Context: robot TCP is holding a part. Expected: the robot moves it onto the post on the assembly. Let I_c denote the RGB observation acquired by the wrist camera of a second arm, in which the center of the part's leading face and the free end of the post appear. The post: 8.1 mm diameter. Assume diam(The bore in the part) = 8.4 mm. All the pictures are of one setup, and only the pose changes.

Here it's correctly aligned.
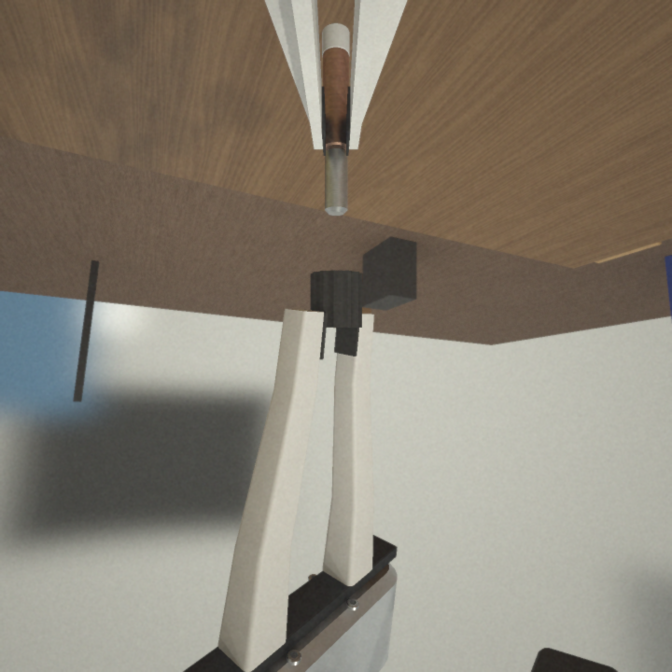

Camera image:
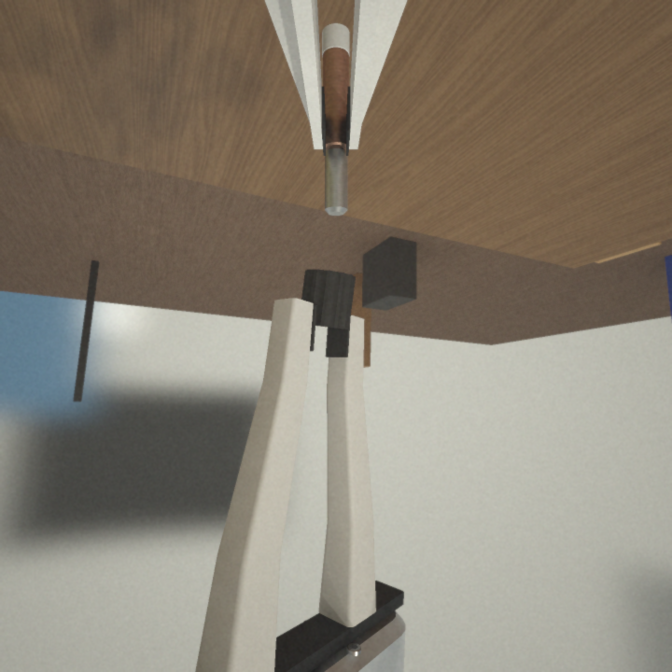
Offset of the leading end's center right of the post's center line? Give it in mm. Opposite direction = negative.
-2
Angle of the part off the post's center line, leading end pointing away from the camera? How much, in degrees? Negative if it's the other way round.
0
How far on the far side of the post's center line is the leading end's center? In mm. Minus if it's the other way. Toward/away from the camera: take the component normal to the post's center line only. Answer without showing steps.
2
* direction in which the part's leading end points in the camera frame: [0.13, -0.99, -0.02]

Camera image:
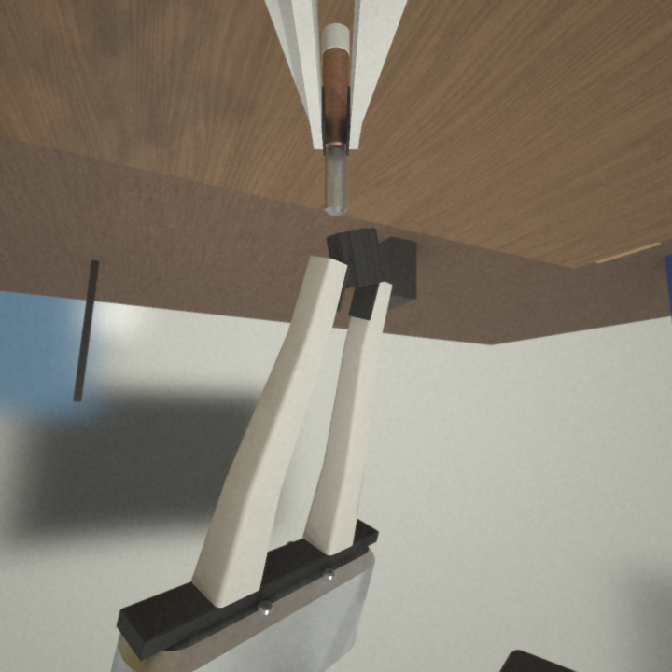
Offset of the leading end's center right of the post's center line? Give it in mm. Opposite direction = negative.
5
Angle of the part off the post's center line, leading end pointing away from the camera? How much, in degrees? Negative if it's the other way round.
-4
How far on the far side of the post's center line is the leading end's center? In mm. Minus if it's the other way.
3
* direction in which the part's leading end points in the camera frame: [-0.18, -0.98, -0.09]

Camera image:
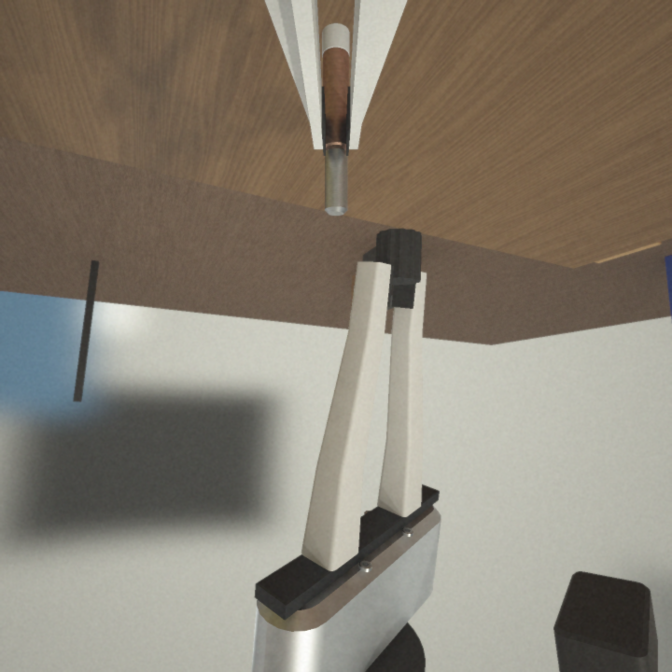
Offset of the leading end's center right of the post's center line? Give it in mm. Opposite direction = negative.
24
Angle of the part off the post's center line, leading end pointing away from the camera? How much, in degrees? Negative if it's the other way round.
4
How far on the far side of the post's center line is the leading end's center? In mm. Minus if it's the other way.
25
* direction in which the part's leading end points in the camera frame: [0.04, -1.00, 0.04]

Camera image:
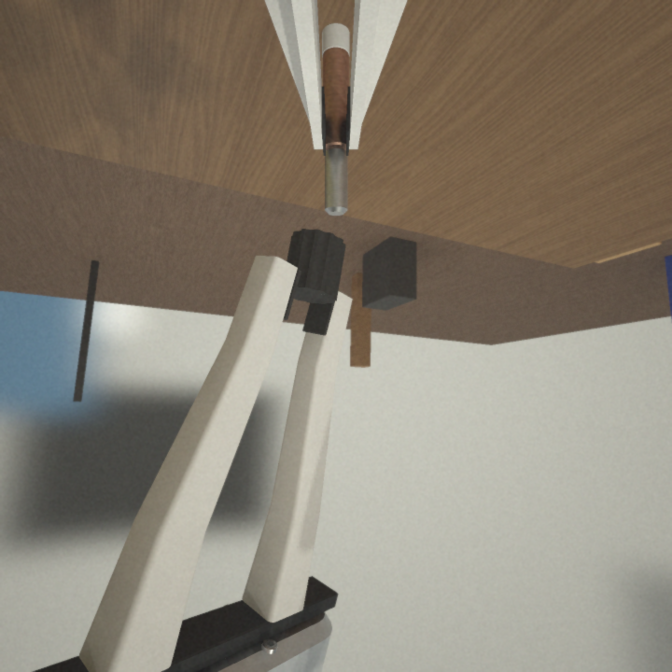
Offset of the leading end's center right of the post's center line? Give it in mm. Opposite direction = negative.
-6
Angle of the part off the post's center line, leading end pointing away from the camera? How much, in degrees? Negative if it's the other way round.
11
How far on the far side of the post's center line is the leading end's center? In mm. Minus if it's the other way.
-8
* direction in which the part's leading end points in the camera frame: [0.16, -0.97, 0.18]

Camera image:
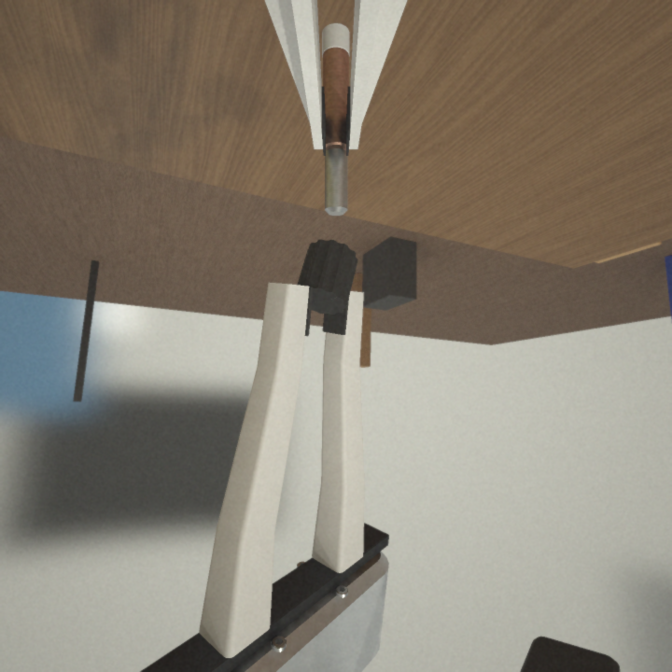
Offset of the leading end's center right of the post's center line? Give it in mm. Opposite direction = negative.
-1
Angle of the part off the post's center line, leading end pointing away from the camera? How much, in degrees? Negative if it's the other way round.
24
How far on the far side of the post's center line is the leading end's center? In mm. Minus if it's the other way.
1
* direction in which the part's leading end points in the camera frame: [0.22, -0.90, 0.38]

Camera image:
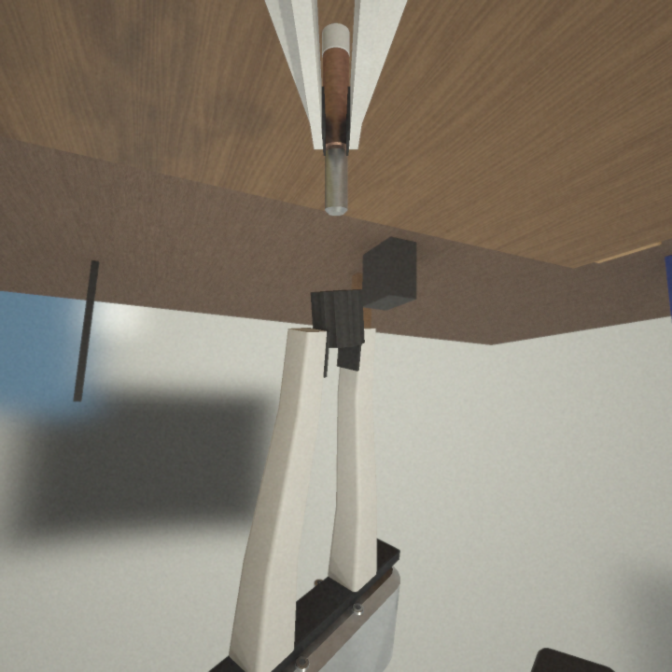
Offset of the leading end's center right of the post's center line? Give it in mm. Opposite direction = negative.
0
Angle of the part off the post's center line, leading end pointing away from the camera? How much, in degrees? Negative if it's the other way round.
-6
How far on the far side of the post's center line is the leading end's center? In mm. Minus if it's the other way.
0
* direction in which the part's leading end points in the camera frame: [-0.06, -0.99, -0.13]

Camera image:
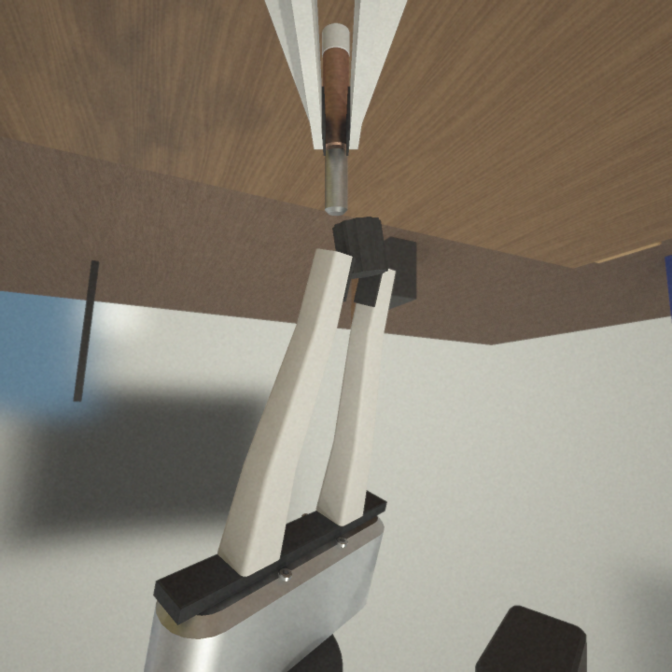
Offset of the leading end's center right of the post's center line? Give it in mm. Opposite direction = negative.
7
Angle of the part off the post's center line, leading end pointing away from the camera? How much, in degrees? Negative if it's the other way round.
1
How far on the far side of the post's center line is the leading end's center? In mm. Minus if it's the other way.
9
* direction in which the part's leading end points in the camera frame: [-0.15, -0.99, 0.00]
